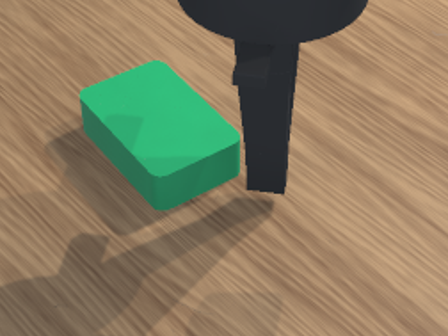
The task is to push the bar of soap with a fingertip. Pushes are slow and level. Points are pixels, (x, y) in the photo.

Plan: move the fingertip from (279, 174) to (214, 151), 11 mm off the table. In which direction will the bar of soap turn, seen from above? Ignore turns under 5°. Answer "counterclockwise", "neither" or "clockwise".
neither
